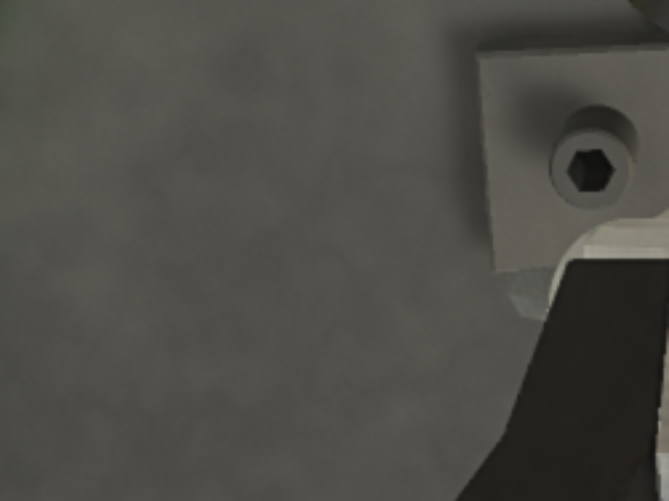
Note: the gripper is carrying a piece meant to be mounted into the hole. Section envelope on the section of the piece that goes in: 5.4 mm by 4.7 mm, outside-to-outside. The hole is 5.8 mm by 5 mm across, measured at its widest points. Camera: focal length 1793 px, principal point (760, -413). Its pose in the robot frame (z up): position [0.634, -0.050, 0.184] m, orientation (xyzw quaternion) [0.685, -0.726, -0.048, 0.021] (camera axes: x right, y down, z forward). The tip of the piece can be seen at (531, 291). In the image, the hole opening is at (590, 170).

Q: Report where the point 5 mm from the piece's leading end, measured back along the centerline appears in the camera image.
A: (544, 293)

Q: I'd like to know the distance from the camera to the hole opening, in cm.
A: 22.0 cm

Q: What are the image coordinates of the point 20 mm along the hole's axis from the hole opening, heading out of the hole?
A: (566, 251)

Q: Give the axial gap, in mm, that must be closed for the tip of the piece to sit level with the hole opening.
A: 18.4 mm

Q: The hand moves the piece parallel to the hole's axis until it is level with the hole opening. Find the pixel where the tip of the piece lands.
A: (557, 214)

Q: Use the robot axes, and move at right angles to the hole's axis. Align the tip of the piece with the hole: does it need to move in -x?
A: no

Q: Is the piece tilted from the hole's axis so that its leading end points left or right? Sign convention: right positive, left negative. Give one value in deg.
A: -15

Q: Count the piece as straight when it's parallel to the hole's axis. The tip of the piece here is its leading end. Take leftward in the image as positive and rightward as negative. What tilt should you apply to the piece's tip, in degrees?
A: -15°

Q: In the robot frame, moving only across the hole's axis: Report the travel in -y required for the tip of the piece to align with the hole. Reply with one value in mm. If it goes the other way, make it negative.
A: +4.2

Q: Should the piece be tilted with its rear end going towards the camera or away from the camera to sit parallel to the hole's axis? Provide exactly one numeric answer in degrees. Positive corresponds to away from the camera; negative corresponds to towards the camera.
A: +31

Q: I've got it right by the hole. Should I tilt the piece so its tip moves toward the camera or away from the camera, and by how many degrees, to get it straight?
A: Tip toward the camera, 31°

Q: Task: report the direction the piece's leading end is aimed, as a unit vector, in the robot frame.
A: [-0.37, 0.42, -0.83]

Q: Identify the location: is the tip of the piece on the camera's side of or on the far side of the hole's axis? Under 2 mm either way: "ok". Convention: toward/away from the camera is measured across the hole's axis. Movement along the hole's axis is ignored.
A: far side

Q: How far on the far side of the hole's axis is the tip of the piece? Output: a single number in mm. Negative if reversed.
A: +6.3

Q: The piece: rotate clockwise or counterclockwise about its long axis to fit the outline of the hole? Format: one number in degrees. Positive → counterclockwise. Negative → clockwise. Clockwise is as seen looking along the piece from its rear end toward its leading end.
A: +2

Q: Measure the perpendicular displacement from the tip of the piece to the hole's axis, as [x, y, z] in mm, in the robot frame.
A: [5.1, -4.2, 0.0]

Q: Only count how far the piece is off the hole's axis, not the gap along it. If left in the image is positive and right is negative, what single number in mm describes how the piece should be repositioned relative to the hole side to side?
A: -2.2 mm

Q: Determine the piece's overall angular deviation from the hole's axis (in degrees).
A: 34
